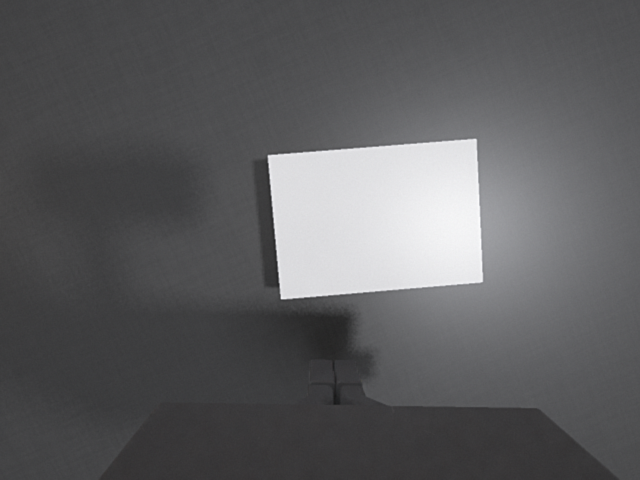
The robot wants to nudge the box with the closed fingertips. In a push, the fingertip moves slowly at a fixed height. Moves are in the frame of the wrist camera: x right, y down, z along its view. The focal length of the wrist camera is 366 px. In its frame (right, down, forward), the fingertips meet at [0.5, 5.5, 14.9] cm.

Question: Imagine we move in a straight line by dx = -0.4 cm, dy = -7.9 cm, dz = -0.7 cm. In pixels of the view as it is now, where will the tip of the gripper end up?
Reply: [323, 179]

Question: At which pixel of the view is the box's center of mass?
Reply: [373, 219]

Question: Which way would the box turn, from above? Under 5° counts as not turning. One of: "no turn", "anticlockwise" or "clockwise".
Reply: clockwise

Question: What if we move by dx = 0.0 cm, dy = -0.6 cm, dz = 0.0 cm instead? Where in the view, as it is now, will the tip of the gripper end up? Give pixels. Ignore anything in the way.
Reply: [332, 362]
